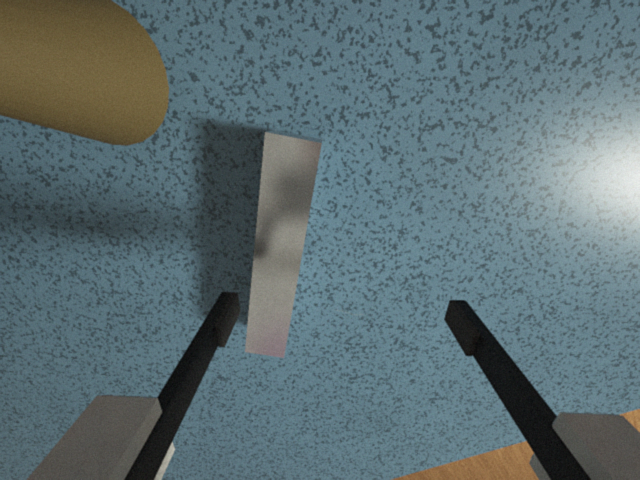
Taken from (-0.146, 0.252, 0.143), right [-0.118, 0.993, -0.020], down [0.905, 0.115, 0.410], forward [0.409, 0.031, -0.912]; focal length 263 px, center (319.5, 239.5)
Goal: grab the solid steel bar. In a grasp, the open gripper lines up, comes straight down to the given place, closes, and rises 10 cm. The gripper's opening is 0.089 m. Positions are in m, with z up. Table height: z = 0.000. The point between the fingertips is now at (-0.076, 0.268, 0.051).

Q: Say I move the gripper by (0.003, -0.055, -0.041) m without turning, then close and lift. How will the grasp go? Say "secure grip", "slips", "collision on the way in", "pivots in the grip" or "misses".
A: secure grip

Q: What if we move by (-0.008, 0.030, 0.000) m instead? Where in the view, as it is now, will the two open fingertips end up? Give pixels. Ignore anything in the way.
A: (311, 295) and (522, 302)

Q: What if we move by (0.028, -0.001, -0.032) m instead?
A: (254, 306) and (406, 311)
